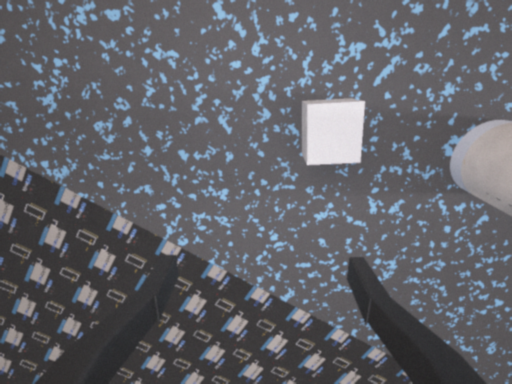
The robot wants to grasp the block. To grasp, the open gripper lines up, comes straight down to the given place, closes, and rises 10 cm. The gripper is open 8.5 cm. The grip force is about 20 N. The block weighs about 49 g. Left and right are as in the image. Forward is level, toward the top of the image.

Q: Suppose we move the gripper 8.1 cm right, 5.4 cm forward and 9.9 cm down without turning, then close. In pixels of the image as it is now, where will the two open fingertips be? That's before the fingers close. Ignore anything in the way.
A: (315, 127) and (431, 127)

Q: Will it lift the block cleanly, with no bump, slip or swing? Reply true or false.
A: false

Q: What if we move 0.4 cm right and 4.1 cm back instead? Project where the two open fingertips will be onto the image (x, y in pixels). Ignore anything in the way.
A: (192, 328) and (347, 330)

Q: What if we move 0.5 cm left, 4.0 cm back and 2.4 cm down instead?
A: (185, 296) and (321, 298)
